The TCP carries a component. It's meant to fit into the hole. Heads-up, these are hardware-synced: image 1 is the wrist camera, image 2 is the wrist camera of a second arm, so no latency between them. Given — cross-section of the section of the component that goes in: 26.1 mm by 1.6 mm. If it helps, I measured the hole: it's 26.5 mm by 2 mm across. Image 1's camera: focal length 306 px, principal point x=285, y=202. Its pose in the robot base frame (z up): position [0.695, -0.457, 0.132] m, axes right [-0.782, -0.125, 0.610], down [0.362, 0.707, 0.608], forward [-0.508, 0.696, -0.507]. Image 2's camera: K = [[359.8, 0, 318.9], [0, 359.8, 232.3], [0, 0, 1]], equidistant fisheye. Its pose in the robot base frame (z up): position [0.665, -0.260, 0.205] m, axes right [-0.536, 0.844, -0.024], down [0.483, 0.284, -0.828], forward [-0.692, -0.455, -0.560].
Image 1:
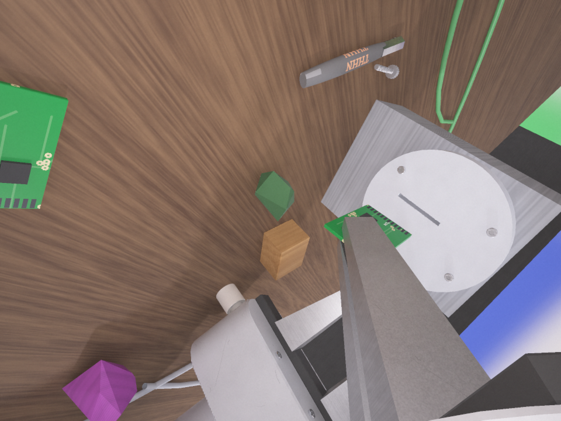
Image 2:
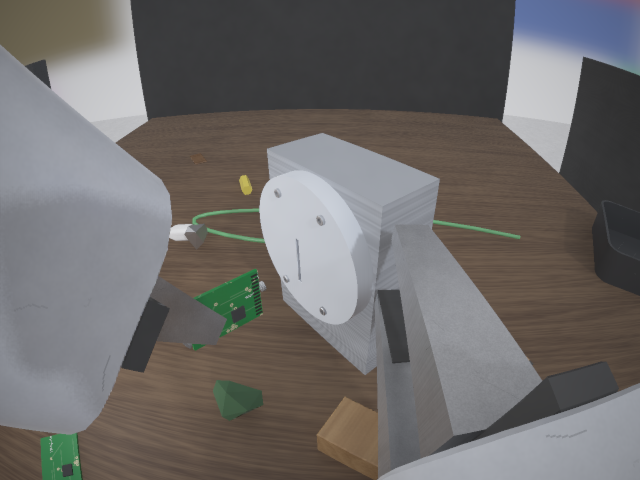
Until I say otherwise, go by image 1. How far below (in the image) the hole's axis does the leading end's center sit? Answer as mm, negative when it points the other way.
0

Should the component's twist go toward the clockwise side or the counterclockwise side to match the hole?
clockwise

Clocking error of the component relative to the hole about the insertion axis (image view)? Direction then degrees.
CCW 3 deg

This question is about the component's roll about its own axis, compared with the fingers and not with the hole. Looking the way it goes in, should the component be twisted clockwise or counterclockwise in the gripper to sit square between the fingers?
It should be twisted counterclockwise in the gripper.

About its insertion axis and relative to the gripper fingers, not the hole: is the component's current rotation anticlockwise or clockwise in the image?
clockwise

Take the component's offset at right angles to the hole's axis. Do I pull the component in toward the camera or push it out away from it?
Pull it in toward the camera, 5 mm.

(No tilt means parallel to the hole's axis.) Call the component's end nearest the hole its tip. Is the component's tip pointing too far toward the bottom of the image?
No

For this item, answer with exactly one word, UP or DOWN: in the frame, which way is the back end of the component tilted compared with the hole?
DOWN
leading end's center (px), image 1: x=388, y=219
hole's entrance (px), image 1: x=418, y=209
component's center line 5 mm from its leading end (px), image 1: x=384, y=222
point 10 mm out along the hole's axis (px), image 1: x=410, y=211
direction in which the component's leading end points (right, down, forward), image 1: [0.68, -0.22, 0.70]
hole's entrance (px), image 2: x=298, y=261
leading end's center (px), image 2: x=259, y=292
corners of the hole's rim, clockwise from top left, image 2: x=295, y=238, x=298, y=240, x=301, y=282, x=298, y=280
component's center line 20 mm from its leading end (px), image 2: x=223, y=310
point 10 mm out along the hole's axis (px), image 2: x=281, y=269
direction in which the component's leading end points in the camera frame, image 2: [0.73, -0.34, 0.60]
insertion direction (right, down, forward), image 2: [0.78, -0.37, 0.51]
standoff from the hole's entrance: 26 mm
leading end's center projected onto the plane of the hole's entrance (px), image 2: x=304, y=269
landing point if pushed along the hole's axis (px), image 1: x=409, y=212
